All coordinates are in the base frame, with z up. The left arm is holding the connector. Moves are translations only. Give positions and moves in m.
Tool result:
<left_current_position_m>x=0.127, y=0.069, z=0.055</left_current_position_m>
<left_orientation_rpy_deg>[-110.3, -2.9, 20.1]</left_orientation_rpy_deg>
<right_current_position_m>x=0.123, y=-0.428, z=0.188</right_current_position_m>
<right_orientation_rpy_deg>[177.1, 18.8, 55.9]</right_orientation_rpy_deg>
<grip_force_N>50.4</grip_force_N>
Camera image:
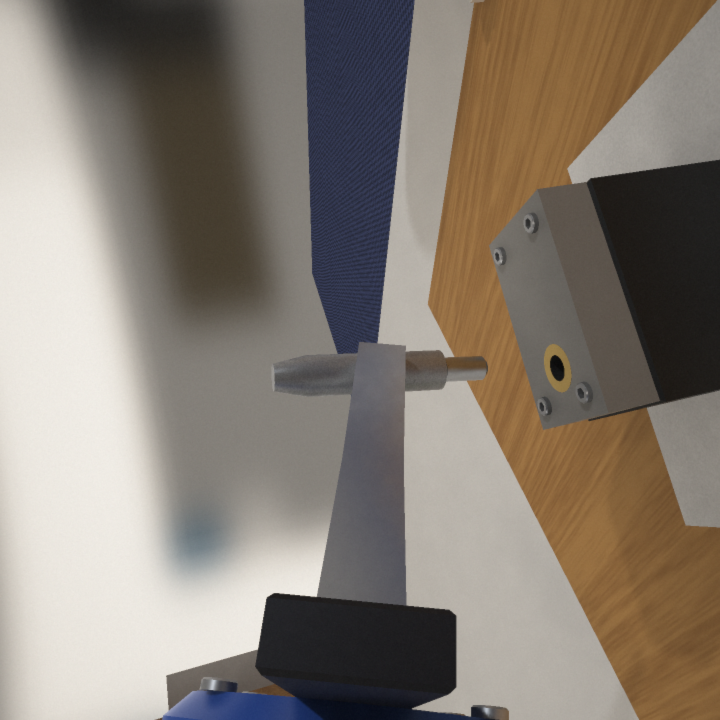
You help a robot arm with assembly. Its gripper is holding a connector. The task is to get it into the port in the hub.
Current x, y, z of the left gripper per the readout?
x=0.127, y=0.069, z=0.055

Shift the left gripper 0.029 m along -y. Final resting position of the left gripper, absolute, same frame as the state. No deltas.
x=0.127, y=0.040, z=0.055

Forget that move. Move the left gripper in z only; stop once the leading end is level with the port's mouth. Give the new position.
x=0.127, y=0.069, z=0.037
